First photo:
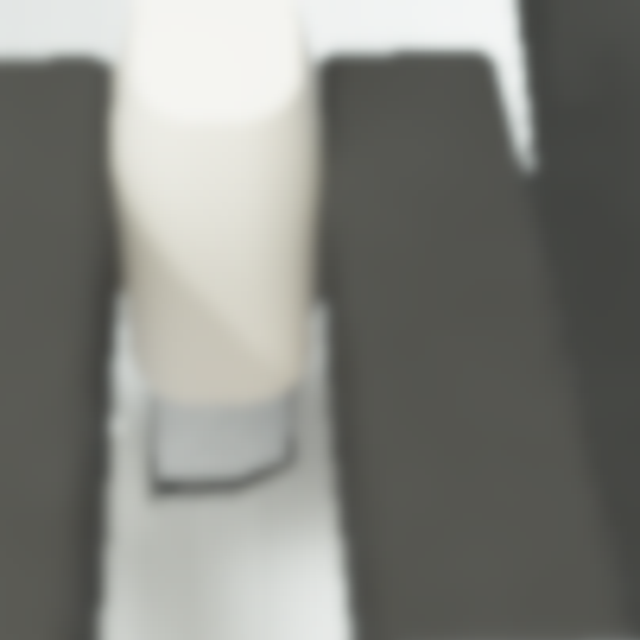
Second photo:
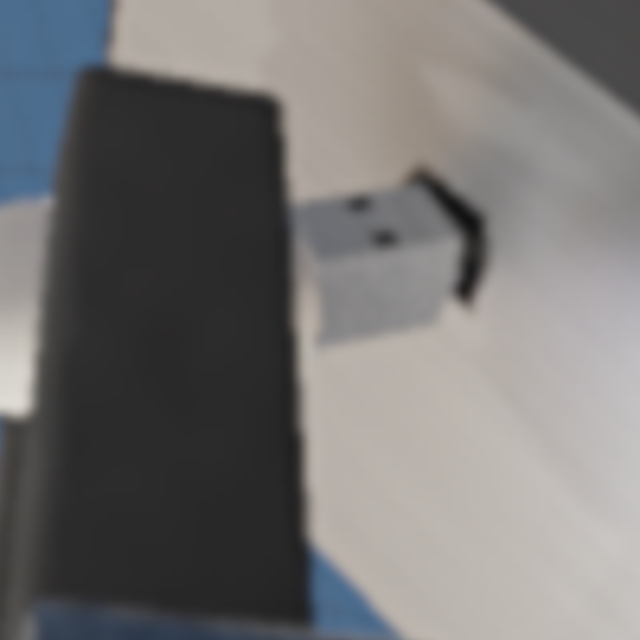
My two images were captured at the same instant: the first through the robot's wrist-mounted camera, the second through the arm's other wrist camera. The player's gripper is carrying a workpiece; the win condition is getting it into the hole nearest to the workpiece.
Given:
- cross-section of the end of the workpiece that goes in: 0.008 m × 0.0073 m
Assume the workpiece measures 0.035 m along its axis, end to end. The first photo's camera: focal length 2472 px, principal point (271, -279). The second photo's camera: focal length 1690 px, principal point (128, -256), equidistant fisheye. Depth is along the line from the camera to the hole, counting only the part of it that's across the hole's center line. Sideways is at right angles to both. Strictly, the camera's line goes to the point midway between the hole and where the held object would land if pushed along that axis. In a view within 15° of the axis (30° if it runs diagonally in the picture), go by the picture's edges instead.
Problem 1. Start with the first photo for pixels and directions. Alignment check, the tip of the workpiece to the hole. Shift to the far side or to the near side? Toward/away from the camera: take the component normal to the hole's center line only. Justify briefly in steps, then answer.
The first photo: tip at (221, 417), hole at (219, 415)
The second photo: tip at (427, 248), hole at (440, 233)
Let g be the gap along the axis, d the offset away from the first photo's camera, and s the offset to the right in the first photo
s ≈ 0.1 mm
In the first photo it looks -0.1 mm out along the axis: 0.31 g + 0.95 d = -0.1
In the second photo it looks 1.3 mm out along the axis: 0.81 g + 0.46 d - 0.36 s = 1.3
Solving: g = 2.1 mm, d = -0.8 mm
Answer: Far side

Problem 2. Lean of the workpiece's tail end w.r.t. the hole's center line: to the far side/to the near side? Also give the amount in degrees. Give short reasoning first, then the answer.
Tip at (221, 417)
30 mm back along its center line: (216, 96)
If it were straight, that would be at (143, 230)
The difference has a component of 102.3 px to the far side
At about 19.08 px/mm, that's 102.3 / 19.08 = 5.4 mm
Its tail end leans asin(5.4 / 30) = 10° that way, so its tip points to the near side
Answer: Far side, 10°

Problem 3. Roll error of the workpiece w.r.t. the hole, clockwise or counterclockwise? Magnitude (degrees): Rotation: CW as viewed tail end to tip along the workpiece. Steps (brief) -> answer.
Across its tip, its midline runs from (158, 418) to (284, 415)
Matched to the hole, that would run from (158, 419) to (284, 415)
So it's rolled about 1° clockwise
Answer: Clockwise, 1°
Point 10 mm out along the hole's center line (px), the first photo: (197, 361)
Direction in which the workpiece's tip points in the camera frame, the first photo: [-0.01, 0.72, 0.69]
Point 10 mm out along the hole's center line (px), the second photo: (332, 290)
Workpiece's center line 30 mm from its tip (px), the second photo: (13, 311)
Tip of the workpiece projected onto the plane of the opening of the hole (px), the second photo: (449, 236)
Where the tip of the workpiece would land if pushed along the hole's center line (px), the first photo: (226, 427)

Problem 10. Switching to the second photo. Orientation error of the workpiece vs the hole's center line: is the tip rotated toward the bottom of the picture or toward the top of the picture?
Down

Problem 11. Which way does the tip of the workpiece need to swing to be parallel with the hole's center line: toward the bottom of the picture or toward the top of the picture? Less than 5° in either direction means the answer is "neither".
Up
